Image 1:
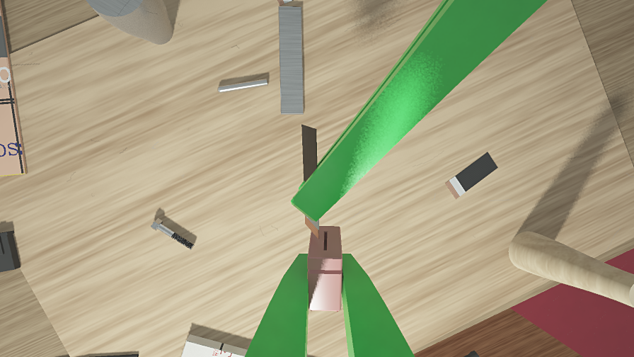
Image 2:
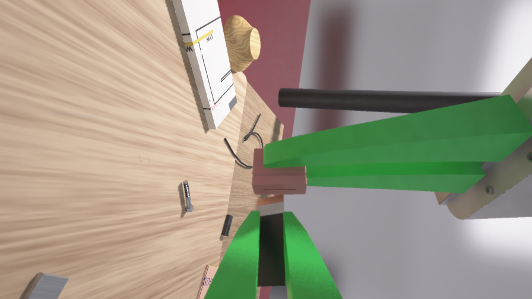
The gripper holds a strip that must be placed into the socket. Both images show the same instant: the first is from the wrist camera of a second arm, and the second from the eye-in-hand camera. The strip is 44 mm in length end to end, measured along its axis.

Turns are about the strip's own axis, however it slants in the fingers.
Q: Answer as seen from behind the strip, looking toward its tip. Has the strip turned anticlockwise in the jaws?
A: Yes

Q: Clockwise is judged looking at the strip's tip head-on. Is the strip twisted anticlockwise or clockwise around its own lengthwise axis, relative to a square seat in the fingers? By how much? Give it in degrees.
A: Clockwise, 29 deg
